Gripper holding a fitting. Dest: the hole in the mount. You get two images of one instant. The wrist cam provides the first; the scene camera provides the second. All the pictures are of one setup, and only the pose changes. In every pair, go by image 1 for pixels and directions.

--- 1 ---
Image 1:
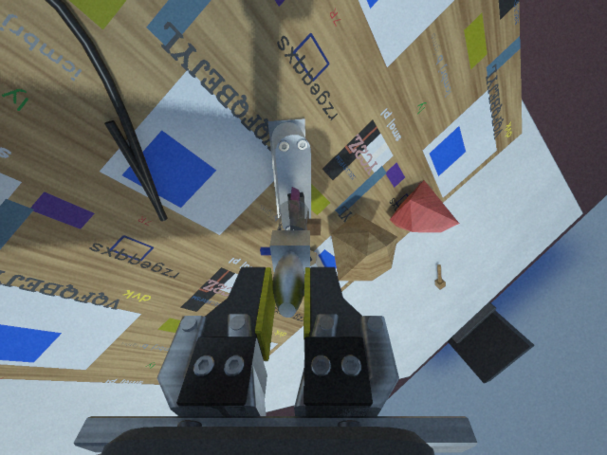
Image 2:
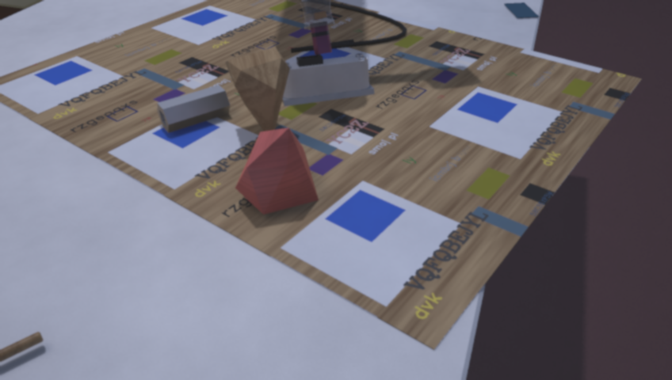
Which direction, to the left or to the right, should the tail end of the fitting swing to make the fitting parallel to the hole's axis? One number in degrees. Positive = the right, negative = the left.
12.3
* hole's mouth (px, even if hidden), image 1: (297, 210)
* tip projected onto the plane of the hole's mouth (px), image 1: (295, 194)
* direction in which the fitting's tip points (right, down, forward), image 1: [0.00, -0.64, 0.77]

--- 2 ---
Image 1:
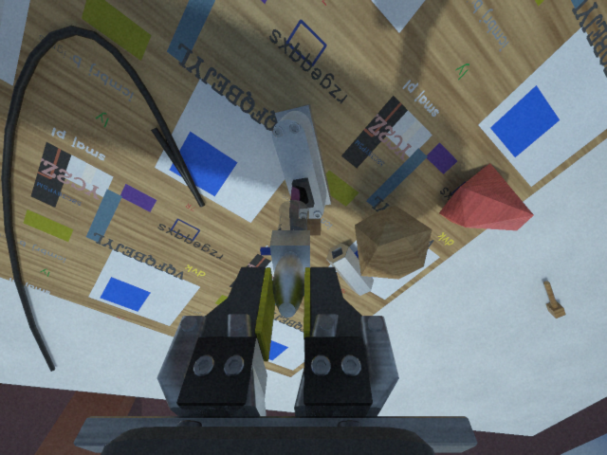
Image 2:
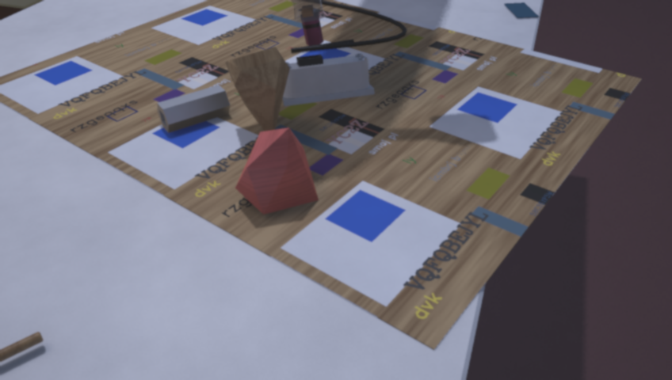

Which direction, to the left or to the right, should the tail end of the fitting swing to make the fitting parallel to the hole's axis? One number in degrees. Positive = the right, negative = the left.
-9.4

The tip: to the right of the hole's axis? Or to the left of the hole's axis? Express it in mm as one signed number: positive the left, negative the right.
4.0
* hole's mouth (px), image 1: (302, 195)
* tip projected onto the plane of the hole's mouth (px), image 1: (298, 188)
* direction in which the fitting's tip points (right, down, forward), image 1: [0.00, -0.64, 0.77]
